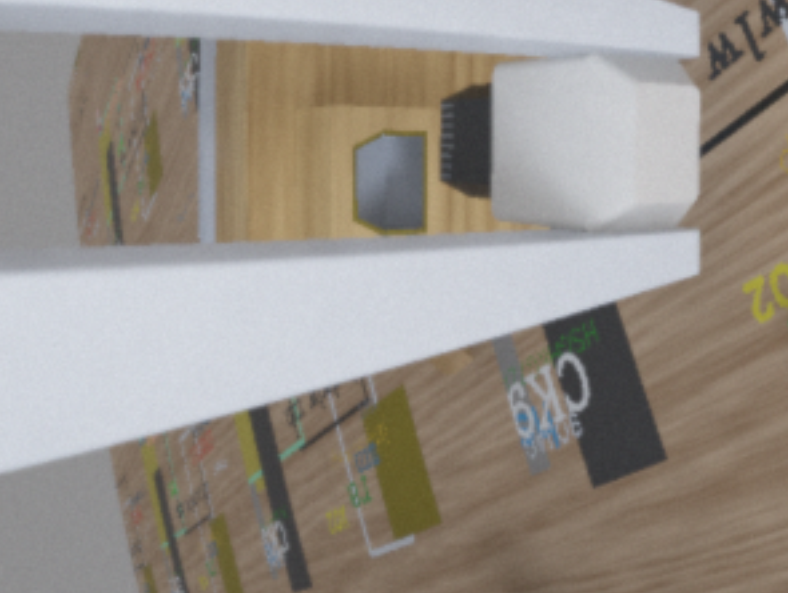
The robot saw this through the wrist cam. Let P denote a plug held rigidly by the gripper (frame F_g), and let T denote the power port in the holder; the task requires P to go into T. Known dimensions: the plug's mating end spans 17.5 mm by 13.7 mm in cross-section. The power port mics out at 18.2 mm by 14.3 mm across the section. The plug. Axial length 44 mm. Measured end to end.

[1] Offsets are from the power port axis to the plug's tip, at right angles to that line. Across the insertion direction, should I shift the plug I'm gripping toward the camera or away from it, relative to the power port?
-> I should shift it away from the camera.

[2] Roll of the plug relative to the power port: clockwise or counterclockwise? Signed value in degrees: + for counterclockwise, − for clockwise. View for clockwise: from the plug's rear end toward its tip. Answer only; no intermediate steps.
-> 0.0
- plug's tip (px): [476, 141]
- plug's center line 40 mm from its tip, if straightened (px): [647, 137]
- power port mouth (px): [390, 182]
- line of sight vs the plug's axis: 32.1 degrees
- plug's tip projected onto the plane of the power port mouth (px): [367, 143]
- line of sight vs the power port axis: 26.9 degrees
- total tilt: 1.1 degrees
